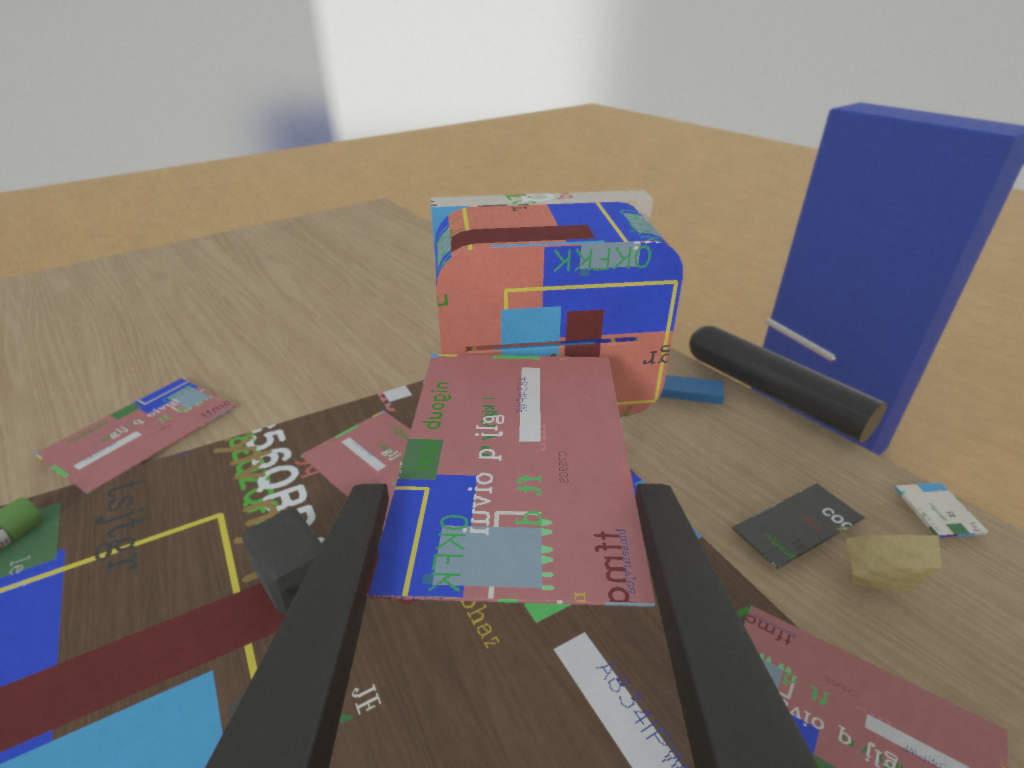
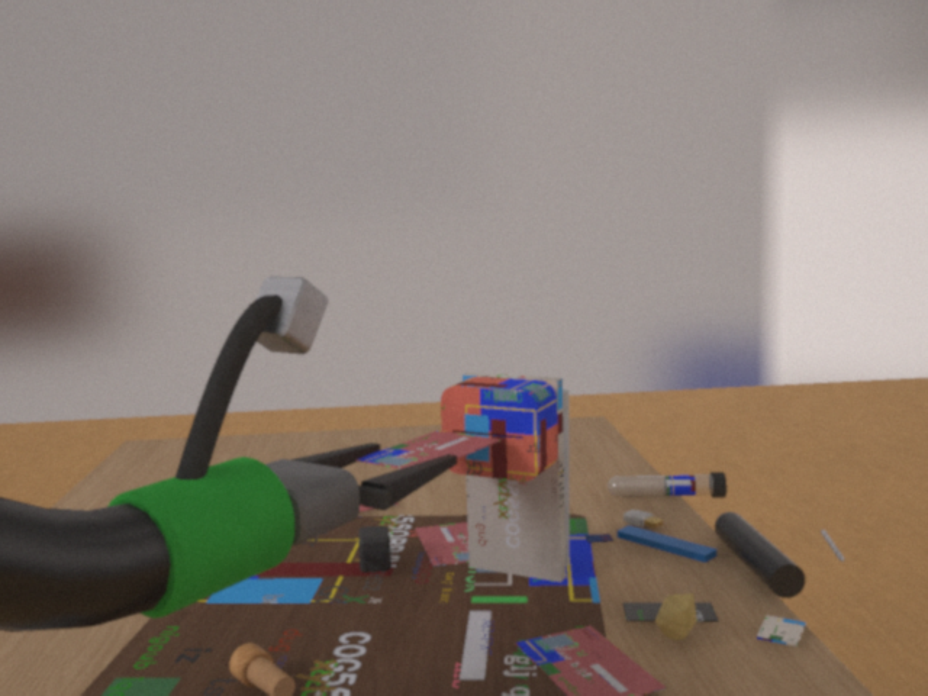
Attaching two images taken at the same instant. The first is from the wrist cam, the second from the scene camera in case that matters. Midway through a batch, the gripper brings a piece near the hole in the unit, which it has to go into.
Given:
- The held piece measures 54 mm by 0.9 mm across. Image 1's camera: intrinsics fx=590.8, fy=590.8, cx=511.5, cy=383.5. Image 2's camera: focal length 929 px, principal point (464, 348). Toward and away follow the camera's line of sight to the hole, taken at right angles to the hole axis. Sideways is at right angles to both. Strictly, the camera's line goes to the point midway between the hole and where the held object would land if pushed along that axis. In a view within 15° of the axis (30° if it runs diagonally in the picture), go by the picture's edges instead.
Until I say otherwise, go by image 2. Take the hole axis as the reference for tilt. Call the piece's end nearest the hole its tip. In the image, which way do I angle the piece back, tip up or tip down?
Tip up
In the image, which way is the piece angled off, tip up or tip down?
Tip down
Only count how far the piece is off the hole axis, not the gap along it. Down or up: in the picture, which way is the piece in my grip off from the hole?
up
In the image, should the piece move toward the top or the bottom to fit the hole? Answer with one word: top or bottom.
bottom
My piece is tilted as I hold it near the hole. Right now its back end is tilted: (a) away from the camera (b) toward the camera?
a
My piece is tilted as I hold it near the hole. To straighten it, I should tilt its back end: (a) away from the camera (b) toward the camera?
b
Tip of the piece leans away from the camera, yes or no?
No
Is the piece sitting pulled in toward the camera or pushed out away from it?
Pushed out away from the camera, 10 mm.
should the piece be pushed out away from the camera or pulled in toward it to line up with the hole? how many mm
pulled in toward the camera, 10 mm
